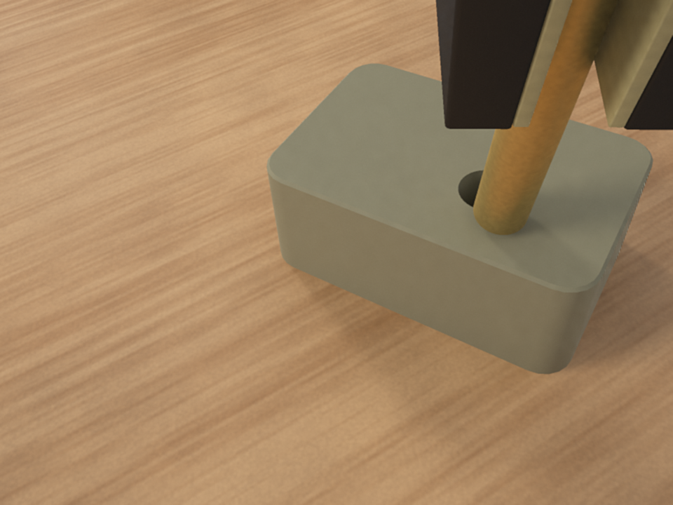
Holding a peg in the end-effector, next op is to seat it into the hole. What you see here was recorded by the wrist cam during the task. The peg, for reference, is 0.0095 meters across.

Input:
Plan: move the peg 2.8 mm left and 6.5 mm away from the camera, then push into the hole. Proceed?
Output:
No. Tilt the peg's top 5 degrees left and 11 degrees away from the camera, pivoting on its leading end. Then make that move, and push it straight in.
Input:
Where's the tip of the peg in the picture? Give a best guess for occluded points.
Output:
[499, 213]
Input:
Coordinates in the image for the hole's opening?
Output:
[487, 189]
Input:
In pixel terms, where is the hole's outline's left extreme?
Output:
[458, 185]
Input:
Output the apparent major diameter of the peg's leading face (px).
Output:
48 px
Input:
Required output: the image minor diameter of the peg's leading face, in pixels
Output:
39 px
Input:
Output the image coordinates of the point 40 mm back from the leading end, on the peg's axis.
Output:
[559, 41]
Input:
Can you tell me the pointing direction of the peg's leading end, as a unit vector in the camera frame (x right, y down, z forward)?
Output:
[0.01, 0.49, 0.87]
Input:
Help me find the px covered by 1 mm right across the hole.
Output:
5.6
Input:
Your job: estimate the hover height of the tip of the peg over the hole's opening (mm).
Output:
1.0 mm
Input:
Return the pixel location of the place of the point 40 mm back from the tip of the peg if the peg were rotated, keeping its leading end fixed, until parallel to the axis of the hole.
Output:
[537, 2]
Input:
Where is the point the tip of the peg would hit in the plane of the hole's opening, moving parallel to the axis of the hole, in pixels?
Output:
[499, 217]
